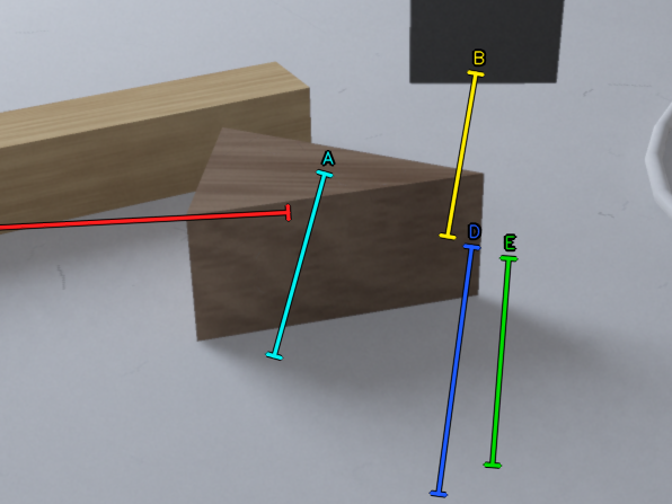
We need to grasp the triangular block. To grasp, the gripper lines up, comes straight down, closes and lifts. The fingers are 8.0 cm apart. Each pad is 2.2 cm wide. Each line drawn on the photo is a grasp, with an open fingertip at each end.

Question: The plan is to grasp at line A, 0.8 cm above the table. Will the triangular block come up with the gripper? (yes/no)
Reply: yes
